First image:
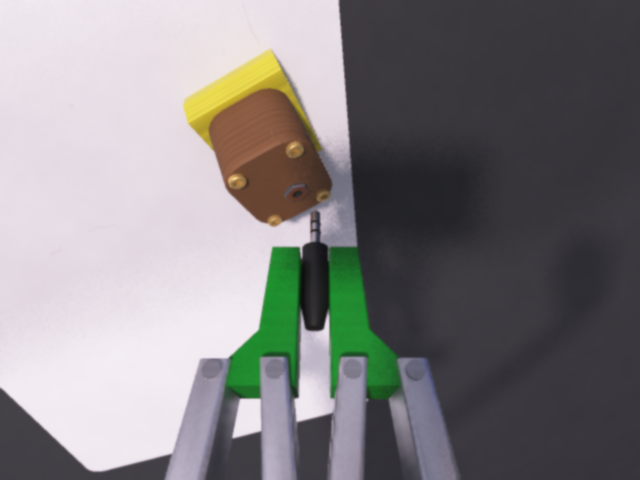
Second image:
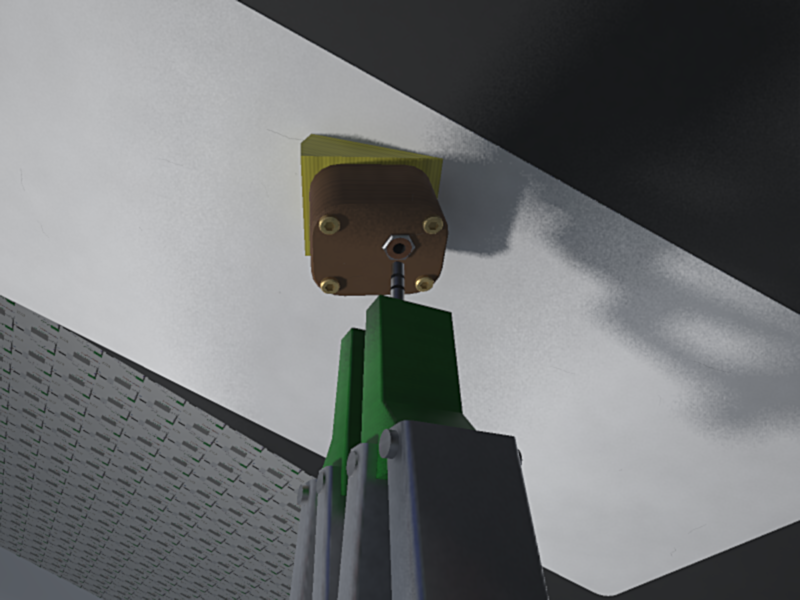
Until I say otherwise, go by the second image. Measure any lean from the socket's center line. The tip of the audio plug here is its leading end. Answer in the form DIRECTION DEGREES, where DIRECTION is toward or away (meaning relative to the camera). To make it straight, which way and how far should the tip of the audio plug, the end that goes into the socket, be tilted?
away 17

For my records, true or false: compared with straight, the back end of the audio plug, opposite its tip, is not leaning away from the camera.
False

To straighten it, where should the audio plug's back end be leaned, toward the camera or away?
It should be leaned toward the camera.

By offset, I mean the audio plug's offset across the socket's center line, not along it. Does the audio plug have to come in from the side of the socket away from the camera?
No

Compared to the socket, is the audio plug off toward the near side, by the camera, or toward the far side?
Toward the near side, 4.0 mm.

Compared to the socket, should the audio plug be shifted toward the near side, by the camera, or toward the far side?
Toward the far side, 4.0 mm.

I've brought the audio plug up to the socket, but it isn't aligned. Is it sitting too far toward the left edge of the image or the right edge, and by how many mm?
The left edge, 1.4 mm

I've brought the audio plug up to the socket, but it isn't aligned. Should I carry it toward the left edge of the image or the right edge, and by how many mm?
The right edge, 1.4 mm

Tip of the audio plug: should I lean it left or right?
Left.

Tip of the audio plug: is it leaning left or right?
Right.

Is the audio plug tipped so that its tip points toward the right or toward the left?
Its tip points toward the right.
